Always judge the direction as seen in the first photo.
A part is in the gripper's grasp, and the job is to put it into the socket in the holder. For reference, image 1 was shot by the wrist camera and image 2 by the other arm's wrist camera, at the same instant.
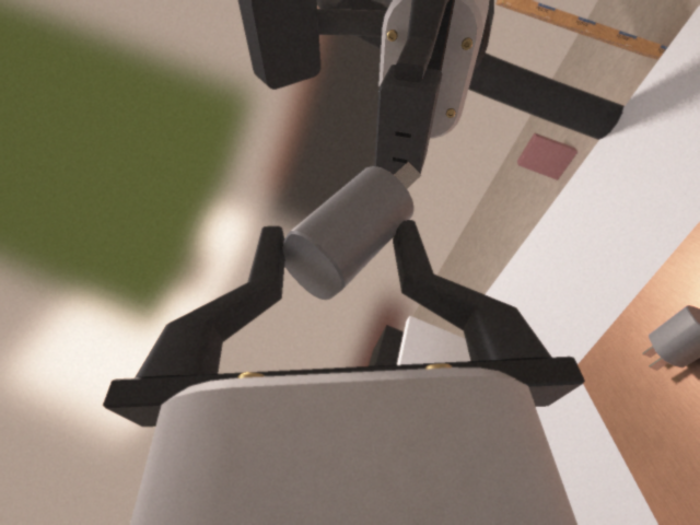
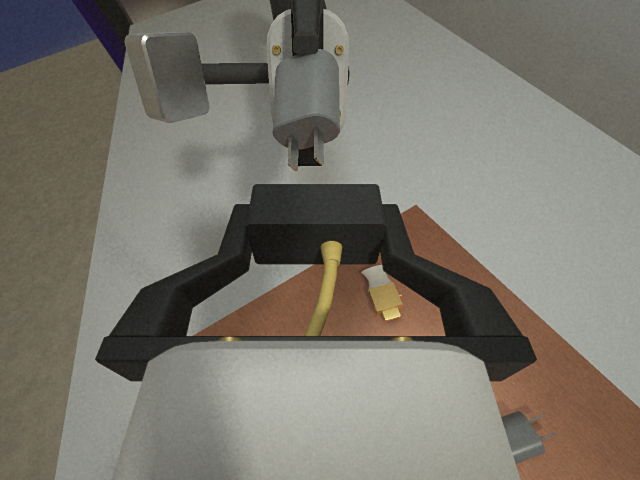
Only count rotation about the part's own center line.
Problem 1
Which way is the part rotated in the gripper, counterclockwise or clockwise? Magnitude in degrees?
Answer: Clockwise, 26 degrees
